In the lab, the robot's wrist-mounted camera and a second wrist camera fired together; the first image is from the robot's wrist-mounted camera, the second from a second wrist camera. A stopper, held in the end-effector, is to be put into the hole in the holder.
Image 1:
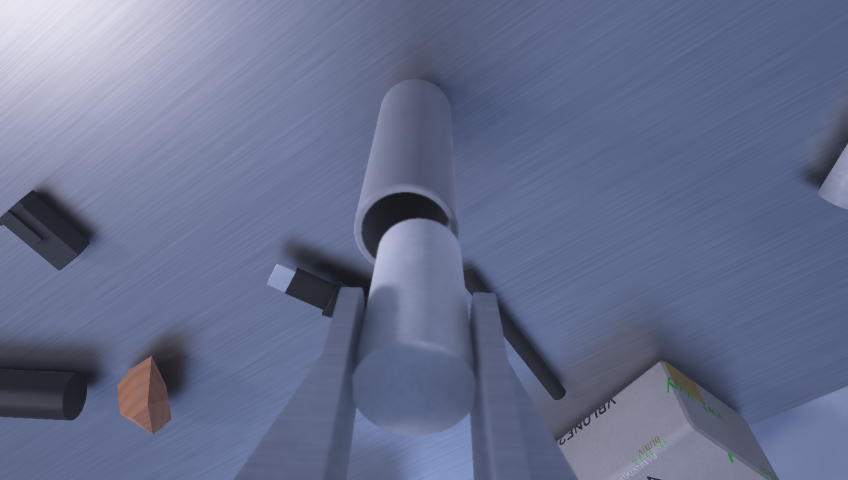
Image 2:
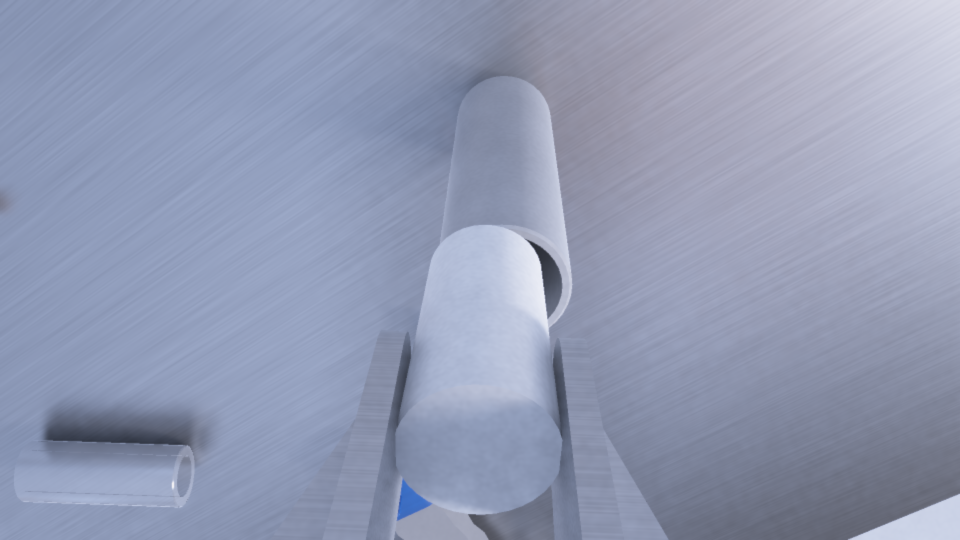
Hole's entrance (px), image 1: (406,232)
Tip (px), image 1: (419,255)
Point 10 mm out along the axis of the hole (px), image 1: (403,260)
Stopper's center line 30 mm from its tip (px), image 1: (415,361)
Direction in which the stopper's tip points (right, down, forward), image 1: [0.03, -0.50, 0.87]
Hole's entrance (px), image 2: (503,287)
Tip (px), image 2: (485,274)
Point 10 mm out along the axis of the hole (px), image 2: (503,326)
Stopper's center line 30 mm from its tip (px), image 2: (479,414)
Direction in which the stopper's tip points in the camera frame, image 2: [0.03, -0.50, 0.87]
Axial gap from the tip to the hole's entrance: 2.4 mm
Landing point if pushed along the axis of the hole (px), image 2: (485,266)
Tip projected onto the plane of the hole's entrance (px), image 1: (419,248)

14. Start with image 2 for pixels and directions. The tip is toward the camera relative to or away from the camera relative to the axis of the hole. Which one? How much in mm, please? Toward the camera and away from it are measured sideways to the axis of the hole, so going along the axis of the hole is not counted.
Toward, 3.4 mm

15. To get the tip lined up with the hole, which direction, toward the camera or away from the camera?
Away

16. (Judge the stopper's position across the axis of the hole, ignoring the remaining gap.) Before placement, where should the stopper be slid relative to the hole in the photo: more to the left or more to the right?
It should be slid more to the right.
